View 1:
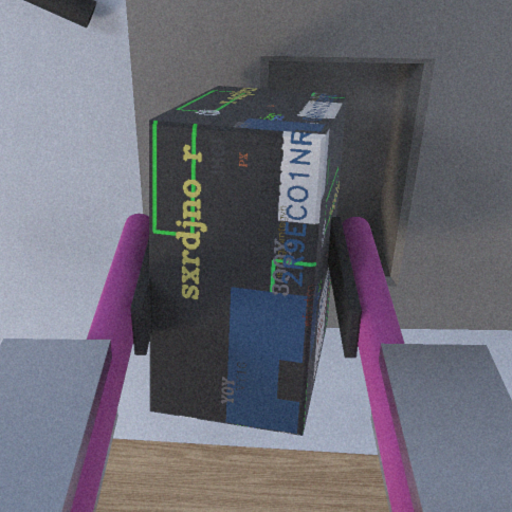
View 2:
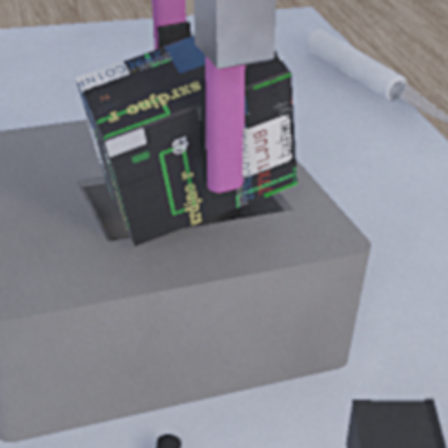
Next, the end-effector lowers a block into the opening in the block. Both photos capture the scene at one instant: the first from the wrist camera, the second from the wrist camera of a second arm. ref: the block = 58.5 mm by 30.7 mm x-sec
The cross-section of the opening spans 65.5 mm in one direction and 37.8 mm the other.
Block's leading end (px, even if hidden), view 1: (275, 207)
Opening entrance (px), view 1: (336, 182)
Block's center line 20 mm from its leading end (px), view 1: (259, 233)
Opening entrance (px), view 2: (183, 194)
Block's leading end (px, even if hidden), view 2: (200, 186)
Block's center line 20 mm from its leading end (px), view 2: (193, 144)
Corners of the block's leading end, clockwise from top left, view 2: (109, 187), (259, 130), (294, 185), (136, 245)
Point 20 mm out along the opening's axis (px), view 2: (185, 146)
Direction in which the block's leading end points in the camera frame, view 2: [0.15, 0.58, 0.80]
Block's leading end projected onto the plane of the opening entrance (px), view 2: (198, 219)
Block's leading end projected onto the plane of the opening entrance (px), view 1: (273, 180)

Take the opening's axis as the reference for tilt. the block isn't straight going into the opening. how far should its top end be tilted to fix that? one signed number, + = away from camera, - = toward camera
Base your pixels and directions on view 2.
+17°

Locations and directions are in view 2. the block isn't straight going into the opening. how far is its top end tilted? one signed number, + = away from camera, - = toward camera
-17°

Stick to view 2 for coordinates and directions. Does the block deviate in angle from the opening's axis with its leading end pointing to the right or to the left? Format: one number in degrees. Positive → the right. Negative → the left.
9

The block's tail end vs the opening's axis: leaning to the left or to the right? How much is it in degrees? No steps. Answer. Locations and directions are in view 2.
Left, 9 deg

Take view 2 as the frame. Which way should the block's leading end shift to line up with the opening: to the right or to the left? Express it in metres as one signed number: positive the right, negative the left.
-0.0059

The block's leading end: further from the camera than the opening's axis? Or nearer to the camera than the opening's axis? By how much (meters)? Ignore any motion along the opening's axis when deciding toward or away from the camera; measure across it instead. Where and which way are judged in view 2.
Nearer, 0.0155 m

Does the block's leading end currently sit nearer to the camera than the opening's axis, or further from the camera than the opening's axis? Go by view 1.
Nearer

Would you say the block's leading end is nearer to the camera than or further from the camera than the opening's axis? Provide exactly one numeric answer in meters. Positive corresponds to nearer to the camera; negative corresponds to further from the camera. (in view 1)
0.0031

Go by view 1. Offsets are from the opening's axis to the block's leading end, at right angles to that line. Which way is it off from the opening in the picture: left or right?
Left

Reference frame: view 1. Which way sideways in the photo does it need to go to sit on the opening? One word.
right
